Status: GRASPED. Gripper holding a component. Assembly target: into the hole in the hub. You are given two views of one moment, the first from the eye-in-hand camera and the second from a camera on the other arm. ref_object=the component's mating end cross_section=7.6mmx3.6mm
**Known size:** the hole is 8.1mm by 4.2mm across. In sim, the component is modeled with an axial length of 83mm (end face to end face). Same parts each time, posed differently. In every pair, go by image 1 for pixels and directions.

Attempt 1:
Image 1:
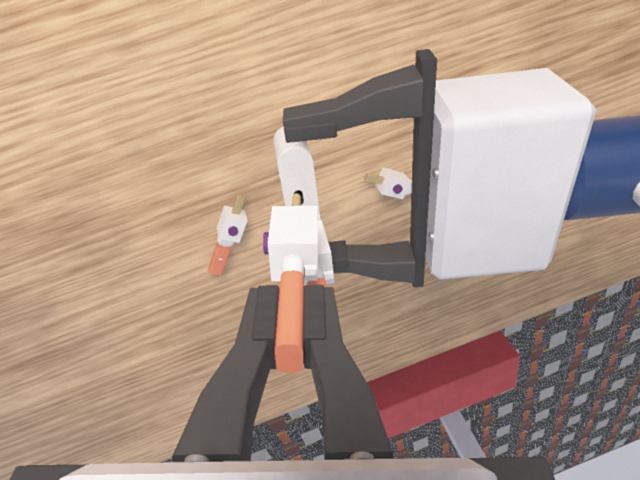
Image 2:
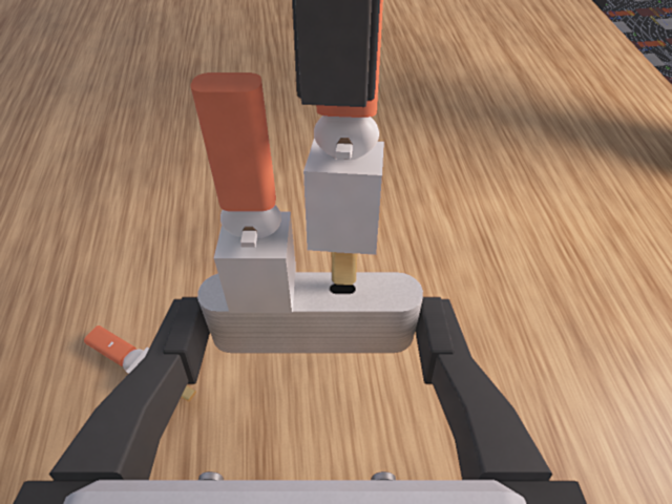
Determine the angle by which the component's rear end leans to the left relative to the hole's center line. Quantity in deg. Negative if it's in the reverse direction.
9
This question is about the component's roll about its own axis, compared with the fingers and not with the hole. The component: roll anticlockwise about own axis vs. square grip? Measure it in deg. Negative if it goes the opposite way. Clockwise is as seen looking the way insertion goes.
0

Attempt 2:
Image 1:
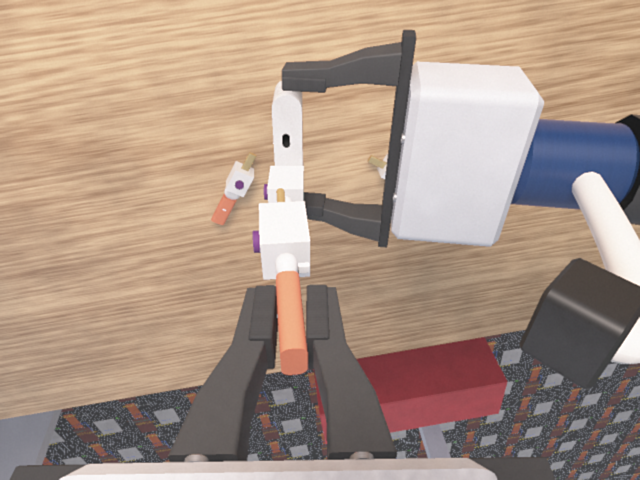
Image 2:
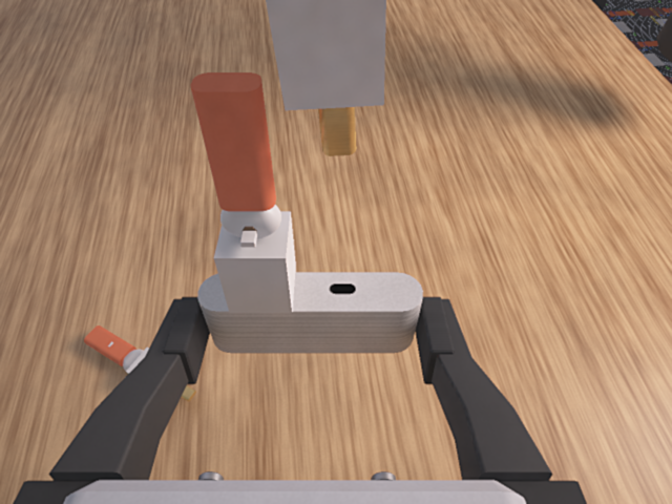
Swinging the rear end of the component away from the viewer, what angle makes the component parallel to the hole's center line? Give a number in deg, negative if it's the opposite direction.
-3
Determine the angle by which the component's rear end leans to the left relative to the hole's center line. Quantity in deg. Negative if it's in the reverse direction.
-6
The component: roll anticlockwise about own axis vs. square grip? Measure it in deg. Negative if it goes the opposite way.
-1

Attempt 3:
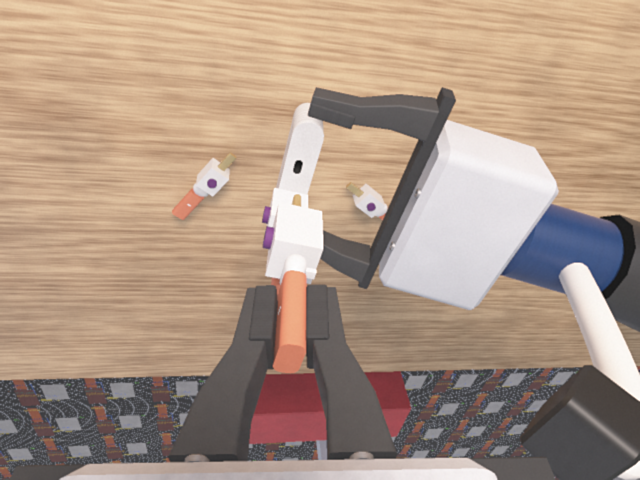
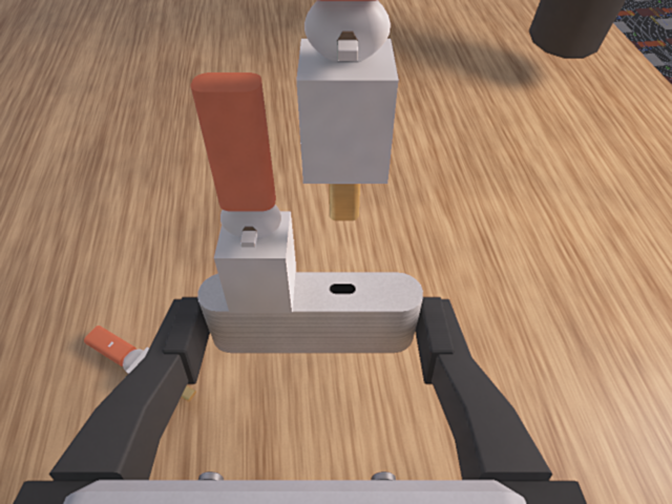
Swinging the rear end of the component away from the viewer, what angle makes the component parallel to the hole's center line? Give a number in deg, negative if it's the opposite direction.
0
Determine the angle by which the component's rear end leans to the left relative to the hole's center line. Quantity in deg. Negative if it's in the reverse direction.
0
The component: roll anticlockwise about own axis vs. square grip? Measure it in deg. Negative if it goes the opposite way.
-15

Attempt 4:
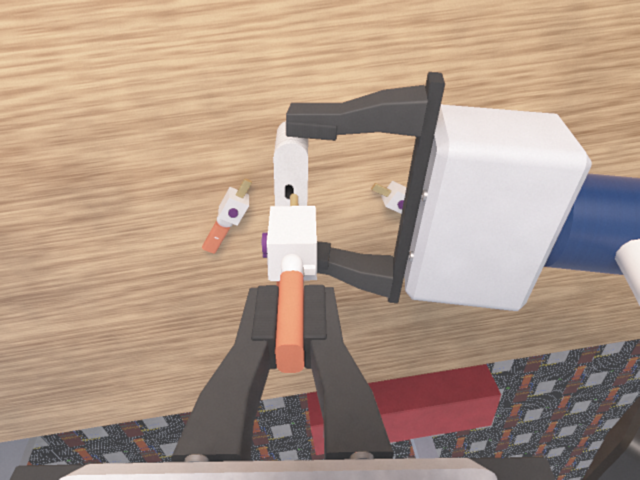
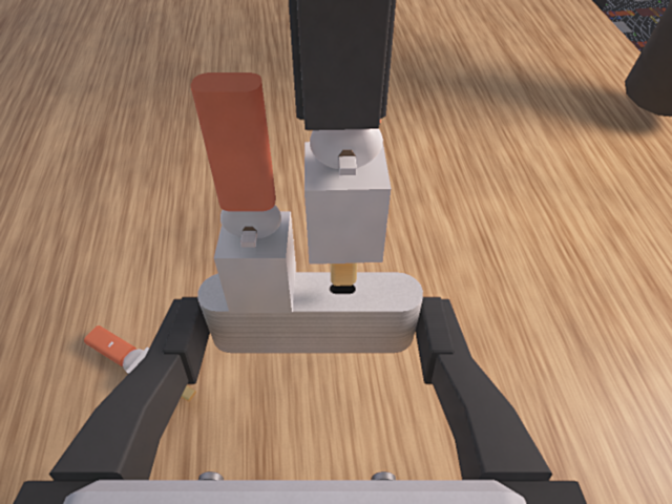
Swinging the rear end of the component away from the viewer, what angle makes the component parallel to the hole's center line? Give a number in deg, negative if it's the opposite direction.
0
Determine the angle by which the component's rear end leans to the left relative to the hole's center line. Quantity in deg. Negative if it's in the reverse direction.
0
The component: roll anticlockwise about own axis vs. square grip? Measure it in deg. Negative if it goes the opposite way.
0

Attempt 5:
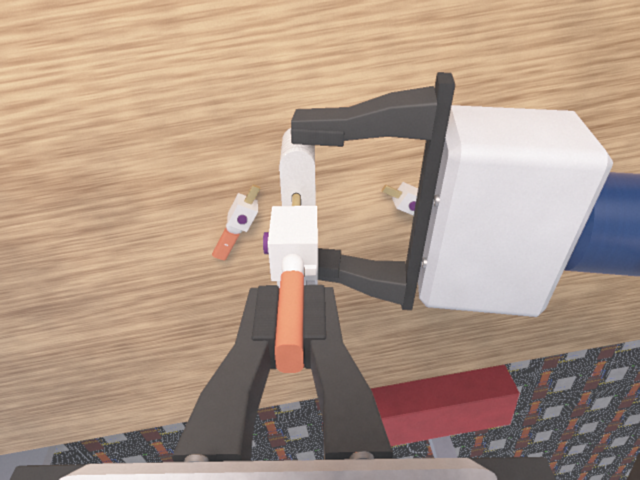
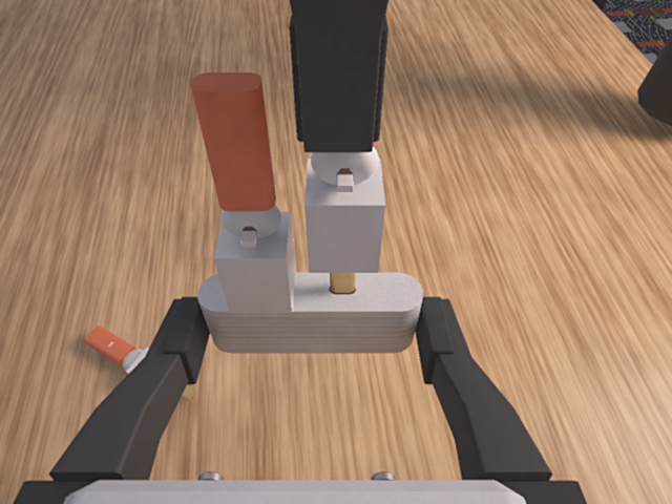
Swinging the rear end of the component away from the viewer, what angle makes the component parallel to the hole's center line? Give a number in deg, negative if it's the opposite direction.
0
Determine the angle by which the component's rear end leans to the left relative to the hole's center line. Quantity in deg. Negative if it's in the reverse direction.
0
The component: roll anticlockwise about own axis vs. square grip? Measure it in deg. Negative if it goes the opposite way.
0
